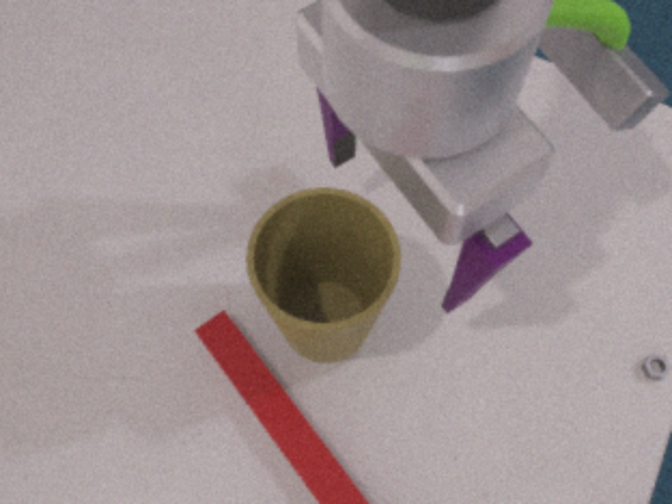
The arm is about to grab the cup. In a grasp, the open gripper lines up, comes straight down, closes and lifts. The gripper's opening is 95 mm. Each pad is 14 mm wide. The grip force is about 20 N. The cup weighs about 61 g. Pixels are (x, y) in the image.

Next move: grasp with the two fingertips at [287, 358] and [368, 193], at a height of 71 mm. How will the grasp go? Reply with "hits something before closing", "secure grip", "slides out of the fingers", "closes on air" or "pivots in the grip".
secure grip
